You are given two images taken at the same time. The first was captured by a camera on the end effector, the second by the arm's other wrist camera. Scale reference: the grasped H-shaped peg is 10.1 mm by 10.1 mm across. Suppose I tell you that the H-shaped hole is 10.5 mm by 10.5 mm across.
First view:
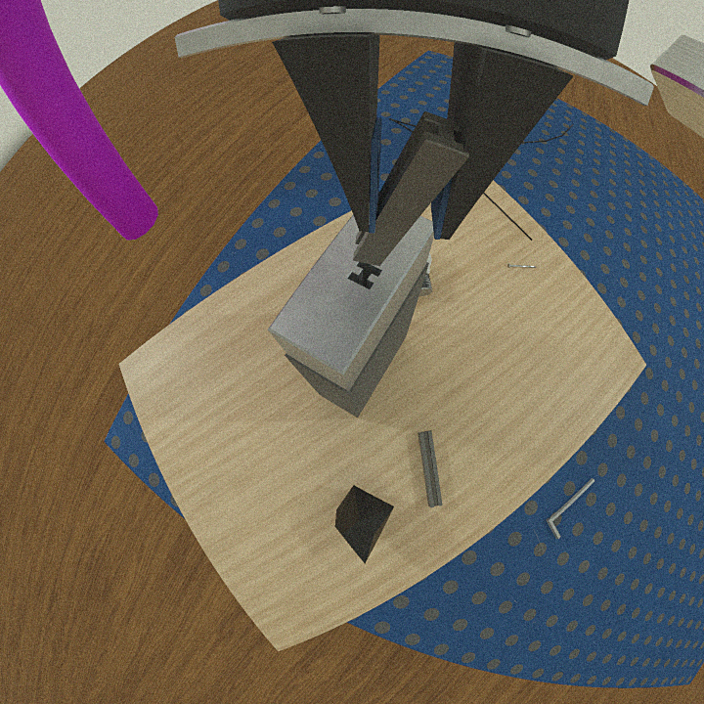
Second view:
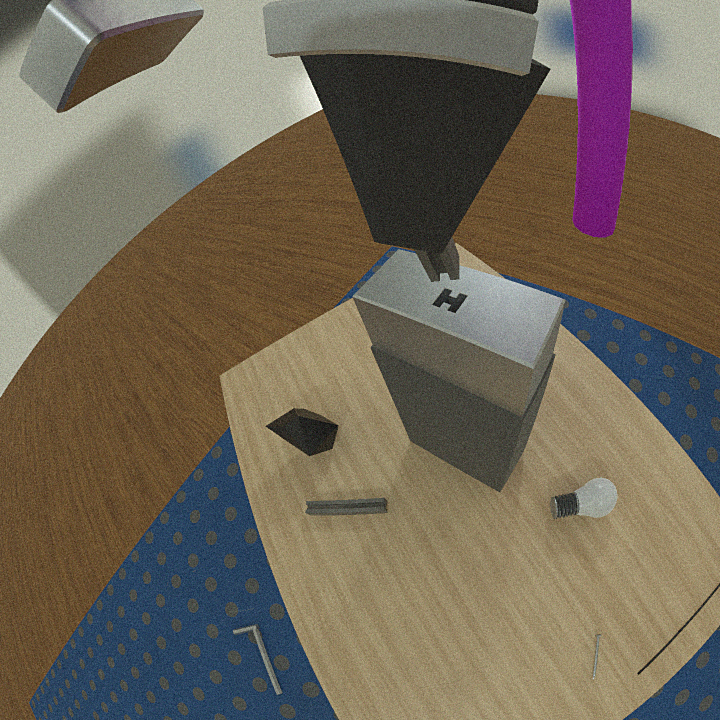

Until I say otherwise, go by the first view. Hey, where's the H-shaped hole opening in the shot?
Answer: x=364, y=273

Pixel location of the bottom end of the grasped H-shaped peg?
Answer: x=367, y=251

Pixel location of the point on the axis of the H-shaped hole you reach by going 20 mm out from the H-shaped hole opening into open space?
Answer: x=364, y=246

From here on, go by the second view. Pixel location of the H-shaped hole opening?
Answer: x=449, y=299

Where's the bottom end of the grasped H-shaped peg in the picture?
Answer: x=445, y=269

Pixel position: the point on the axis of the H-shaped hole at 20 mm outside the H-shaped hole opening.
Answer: x=444, y=259

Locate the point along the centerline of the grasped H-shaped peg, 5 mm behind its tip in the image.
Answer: x=442, y=261

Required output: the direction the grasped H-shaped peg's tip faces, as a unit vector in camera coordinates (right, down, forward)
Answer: [0.43, 0.33, 0.84]

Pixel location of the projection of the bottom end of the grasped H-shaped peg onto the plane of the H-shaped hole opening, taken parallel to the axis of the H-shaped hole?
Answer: x=450, y=301

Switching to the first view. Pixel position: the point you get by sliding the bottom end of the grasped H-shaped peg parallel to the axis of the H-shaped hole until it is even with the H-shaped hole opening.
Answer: x=367, y=273

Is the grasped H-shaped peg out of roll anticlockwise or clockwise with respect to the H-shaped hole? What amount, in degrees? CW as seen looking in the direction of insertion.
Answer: anticlockwise, 25.2 degrees

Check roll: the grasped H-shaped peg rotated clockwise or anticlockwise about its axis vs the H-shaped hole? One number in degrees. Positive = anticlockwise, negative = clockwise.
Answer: 25.2

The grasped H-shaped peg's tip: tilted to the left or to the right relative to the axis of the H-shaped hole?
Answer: left

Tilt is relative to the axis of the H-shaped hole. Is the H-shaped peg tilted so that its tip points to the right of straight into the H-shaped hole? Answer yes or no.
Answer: no

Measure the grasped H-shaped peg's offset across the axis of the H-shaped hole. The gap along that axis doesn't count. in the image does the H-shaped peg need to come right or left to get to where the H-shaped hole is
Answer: left

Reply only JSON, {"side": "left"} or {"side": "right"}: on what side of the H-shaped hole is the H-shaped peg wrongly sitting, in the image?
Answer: {"side": "right"}

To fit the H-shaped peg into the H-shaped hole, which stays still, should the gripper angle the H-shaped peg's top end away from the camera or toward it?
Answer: Angle the top end 8.1 degrees away from the camera.

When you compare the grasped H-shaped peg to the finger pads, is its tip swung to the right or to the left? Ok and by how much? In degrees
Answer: left, 16.0 degrees
